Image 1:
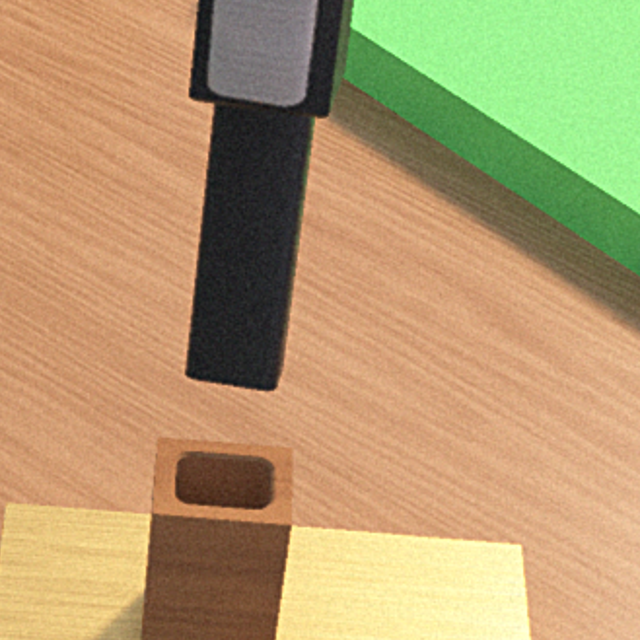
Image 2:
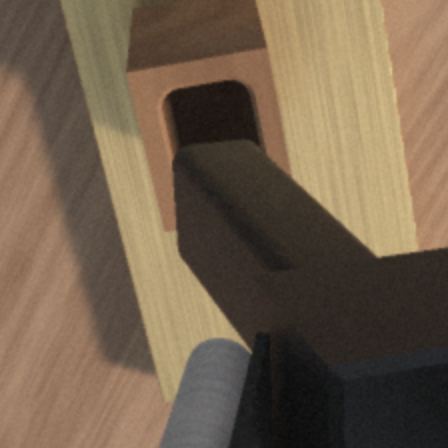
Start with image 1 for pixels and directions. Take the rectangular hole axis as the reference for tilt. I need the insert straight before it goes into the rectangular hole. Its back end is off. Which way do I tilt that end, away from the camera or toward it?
Toward the camera.

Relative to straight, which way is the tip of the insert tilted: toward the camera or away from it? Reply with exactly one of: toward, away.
toward

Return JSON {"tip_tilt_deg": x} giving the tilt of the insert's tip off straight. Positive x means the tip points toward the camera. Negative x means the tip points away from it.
{"tip_tilt_deg": 14}

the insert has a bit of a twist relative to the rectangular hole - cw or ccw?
cw
